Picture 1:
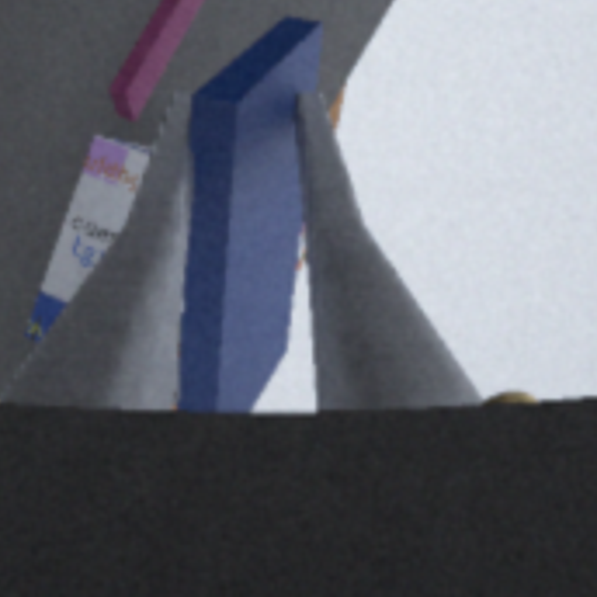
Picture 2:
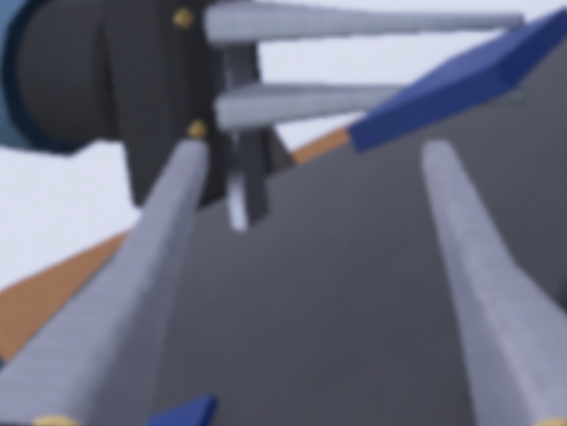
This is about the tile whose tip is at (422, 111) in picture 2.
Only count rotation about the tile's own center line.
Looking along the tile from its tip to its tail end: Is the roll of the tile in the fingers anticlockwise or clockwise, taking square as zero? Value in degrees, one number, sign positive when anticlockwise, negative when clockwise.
+21
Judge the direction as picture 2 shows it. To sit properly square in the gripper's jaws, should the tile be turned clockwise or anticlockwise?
Clockwise
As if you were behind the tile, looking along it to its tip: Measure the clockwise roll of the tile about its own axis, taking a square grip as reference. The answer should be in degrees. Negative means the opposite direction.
+21
